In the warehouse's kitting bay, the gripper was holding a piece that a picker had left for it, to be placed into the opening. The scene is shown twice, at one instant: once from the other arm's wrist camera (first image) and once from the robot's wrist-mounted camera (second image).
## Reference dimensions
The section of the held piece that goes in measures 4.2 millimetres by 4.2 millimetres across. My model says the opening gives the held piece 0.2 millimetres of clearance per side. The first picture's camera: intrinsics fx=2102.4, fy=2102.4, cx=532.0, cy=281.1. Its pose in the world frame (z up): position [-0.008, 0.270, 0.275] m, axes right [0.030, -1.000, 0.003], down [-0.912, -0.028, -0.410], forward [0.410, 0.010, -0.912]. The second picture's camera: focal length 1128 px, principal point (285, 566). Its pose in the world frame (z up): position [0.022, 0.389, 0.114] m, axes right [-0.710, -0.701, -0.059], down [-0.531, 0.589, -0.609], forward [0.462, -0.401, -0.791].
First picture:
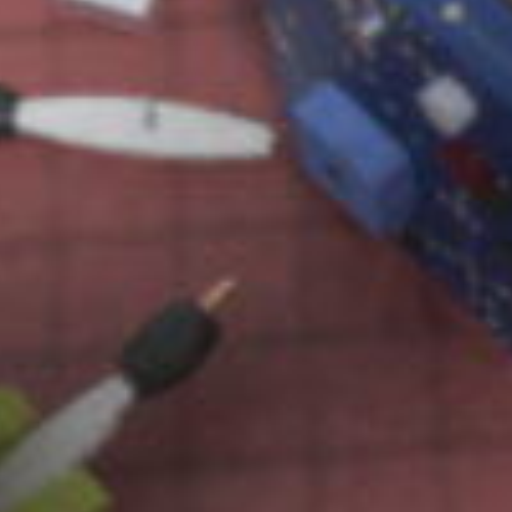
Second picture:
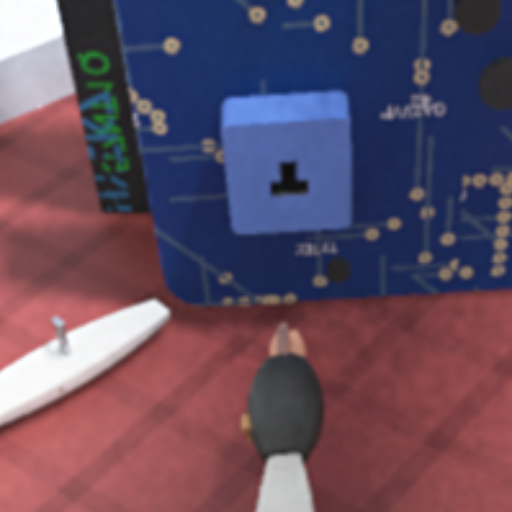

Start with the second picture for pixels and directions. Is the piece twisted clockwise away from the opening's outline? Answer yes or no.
No
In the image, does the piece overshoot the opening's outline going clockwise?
No.
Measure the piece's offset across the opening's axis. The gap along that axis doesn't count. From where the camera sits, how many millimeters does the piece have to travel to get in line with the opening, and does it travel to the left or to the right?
1 mm, to the right
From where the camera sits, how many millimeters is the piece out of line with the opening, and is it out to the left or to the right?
1 mm, to the left
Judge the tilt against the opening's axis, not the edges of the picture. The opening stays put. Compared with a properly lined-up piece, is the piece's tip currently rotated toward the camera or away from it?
The tip is rotated 11.7° toward the camera.
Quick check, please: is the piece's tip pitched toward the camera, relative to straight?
Yes
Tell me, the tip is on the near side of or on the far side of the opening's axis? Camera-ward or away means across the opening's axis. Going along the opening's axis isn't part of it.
far side
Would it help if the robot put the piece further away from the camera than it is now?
No
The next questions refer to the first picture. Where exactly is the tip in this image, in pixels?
(237, 284)
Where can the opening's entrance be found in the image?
(335, 174)
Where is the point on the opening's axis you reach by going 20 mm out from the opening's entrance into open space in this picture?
(220, 269)
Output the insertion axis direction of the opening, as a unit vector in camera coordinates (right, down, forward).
[0.72, -0.63, 0.29]
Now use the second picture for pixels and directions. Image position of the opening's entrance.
(288, 178)
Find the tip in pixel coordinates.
(285, 329)
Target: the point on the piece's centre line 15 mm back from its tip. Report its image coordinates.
(285, 426)
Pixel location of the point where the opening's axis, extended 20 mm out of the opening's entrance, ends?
(292, 274)
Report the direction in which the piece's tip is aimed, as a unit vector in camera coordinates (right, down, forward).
[0.00, -0.90, 0.44]
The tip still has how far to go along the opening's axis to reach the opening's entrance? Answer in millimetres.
18 mm
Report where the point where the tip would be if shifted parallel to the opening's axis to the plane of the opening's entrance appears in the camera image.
(283, 246)
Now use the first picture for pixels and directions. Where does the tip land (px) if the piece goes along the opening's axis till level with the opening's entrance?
(335, 203)
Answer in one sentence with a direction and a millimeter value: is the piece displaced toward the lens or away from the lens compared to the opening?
It is displaced 10 mm away from the lens.
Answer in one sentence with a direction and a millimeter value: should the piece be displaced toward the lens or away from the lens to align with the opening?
It should be displaced 10 mm toward the lens.
